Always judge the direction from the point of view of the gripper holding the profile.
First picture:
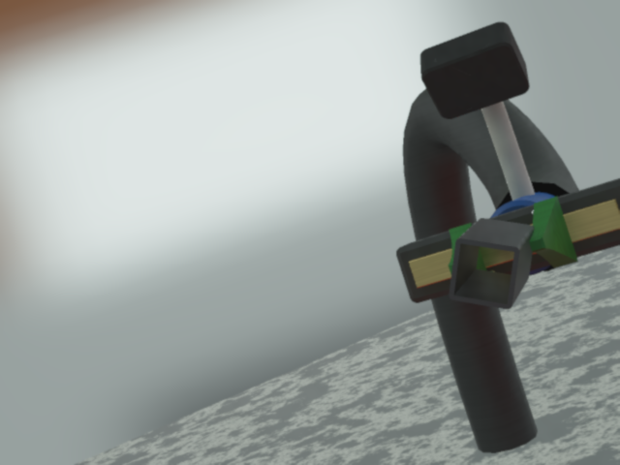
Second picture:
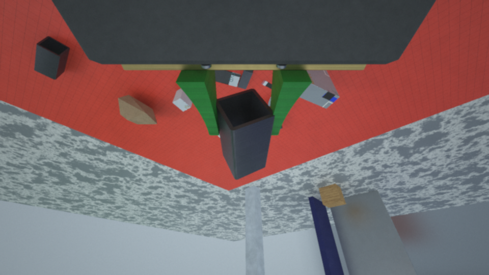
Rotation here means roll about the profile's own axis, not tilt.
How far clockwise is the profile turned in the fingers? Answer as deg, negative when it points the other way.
-25.8
